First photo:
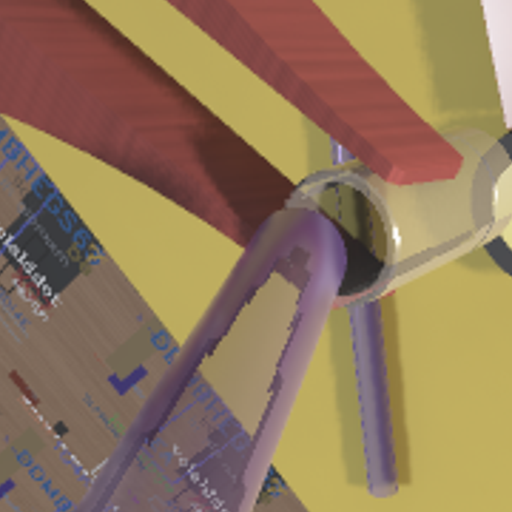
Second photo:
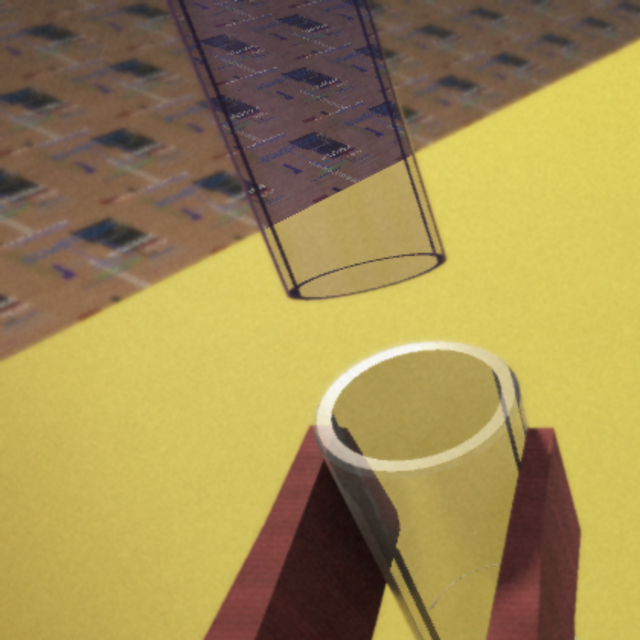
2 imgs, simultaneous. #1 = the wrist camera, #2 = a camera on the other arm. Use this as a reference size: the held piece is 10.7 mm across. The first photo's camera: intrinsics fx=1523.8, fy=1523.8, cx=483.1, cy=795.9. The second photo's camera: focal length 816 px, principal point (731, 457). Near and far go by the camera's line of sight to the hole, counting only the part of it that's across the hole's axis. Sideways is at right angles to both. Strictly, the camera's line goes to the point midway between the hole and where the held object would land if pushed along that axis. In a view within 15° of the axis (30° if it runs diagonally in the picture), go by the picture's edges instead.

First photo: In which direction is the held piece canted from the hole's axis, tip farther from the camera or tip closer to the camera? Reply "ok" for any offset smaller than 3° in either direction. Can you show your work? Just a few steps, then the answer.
Tip at (299, 257)
50 mm back along its center line: (227, 396)
If it were straight, that would be at (28, 369)
The difference has a component of 147.1 px closer to the camera
At about 9.34 px/mm, that's 147.1 / 9.34 = 15.7 mm
Its rear end leans asin(15.7 / 50) = 18° that way, so its tip points farther from the camera
Answer: Farther

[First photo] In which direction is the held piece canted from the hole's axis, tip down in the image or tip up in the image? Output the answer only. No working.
Up

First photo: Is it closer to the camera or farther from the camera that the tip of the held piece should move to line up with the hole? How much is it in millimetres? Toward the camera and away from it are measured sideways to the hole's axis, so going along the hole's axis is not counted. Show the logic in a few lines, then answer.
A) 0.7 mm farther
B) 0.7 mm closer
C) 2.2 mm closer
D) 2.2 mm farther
The first photo: tip at (299, 257), hole at (338, 240)
The second photo: tip at (369, 275), hole at (417, 401)
Let g be the gap along the axis, d the offset away from the first photo's camera, and s the offset downward in the first photo
s ≈ 0.1 mm
In the first photo it looks 4.8 mm out along the axis: 0.48 g + 0.88 d = 4.8
In the second photo it looks 9.1 mm out along the axis: 0.77 g - 0.57 d + 0.29 s = 9.1
Solving: g = 11.3 mm, d = -0.7 mm
Answer: A
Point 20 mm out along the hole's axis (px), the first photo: (255, 274)
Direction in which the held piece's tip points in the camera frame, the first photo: [0.02, -0.53, 0.85]
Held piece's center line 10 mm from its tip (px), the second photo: (313, 119)
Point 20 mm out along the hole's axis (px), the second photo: (330, 156)
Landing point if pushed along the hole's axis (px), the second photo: (412, 396)
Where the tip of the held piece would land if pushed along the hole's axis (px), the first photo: (343, 238)

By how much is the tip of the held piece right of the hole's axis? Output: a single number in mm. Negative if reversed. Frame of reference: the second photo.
-0.2
